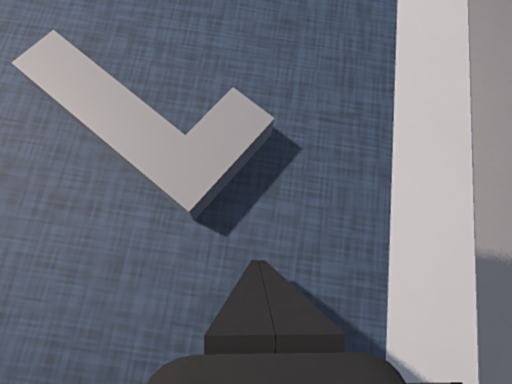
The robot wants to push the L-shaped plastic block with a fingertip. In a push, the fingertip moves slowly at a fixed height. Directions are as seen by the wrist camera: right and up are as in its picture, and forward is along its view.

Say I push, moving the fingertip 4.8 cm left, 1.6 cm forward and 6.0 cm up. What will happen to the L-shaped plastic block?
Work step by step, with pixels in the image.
The push goes from (257, 273) to (163, 150).
In the image, it goes mostly up.
The center of mass is at (147, 126).
The push's line passes through the center of mass.
Pushing up, through the center of mass, slides it with almost no turn.
Answer: It slides along with almost no turn.

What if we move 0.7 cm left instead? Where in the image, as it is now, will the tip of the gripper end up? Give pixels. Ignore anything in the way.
(242, 273)

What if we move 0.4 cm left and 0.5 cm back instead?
(248, 276)

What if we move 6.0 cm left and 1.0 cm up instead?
(131, 252)
